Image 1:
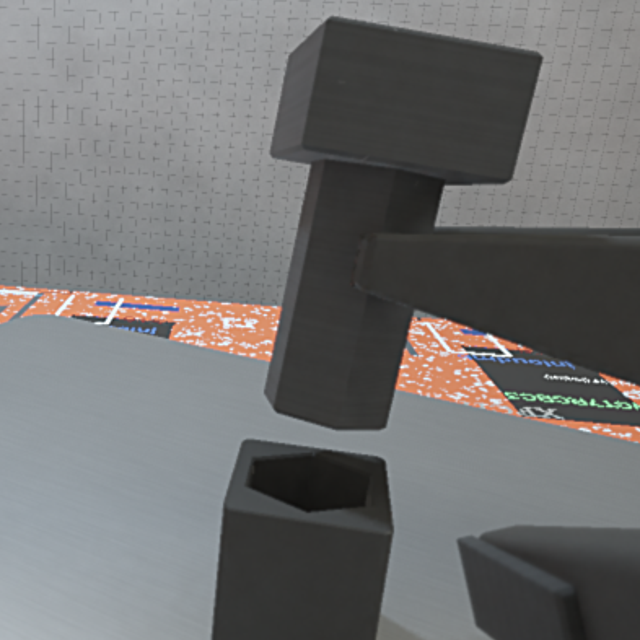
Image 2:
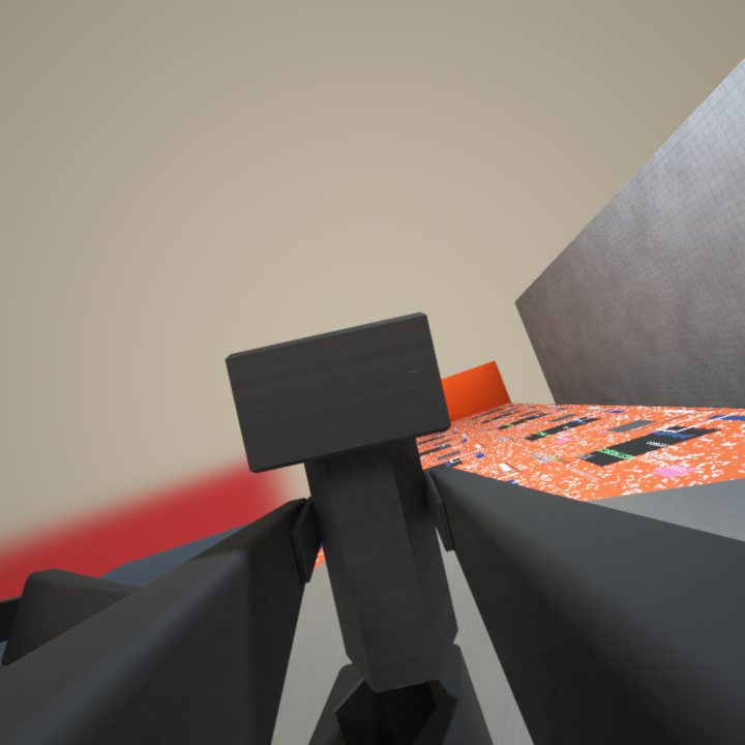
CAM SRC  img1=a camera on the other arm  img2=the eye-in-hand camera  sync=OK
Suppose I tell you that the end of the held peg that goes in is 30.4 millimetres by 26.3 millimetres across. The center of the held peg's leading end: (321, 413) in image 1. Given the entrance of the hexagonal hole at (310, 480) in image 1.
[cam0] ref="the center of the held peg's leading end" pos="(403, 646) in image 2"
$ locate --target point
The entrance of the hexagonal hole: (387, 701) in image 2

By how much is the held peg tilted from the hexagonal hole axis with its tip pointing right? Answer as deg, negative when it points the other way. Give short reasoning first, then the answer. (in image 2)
Tip at (403, 646)
50 mm back along its center line: (362, 461)
If it were straight, that would be at (343, 463)
The difference has a component of 16.4 px right
At about 3.69 px/mm, that's 16.4 / 3.69 = 4.4 mm
Its tail end leans asin(4.4 / 50) = 5° that way, so its tip points left
Answer: -5

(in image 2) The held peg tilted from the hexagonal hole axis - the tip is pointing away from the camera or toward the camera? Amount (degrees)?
8° away

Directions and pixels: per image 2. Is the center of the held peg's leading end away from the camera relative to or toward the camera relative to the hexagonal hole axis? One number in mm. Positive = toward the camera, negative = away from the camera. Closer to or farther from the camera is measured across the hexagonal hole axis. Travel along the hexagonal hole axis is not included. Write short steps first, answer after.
Image 2: tip at (403, 646), hexagonal hole at (387, 701)
Image 1: tip at (321, 413), hexagonal hole at (310, 480)
Let g be the gap along the axis, d the offset away from image 2's camera, and s the offset to the right in image 2
s ≈ 8.3 mm
In image 2 it looks 8.3 mm out along the axis: 0.83 g + 0.55 d - 0.02 s = 8.3
In image 1 it looks 0.8 mm across the axis (right is positive): -0.92 d - 0.4 s = 0.8
Solving: g = 13.2 mm, d = -4.5 mm
Answer: 4.5

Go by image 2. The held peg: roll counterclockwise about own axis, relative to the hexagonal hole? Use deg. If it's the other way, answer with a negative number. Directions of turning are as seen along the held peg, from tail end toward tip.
12

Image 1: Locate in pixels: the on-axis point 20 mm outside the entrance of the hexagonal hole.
(320, 399)

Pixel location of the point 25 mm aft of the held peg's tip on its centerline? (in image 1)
(344, 310)

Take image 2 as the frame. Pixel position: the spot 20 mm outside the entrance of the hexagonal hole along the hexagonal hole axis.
(363, 624)

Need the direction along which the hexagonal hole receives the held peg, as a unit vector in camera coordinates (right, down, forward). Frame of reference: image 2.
[0.32, 0.94, -0.12]

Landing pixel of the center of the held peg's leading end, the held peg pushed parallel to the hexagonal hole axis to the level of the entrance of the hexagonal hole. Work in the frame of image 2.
(420, 698)

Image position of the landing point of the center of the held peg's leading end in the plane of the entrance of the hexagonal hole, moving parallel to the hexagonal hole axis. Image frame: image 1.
(315, 464)
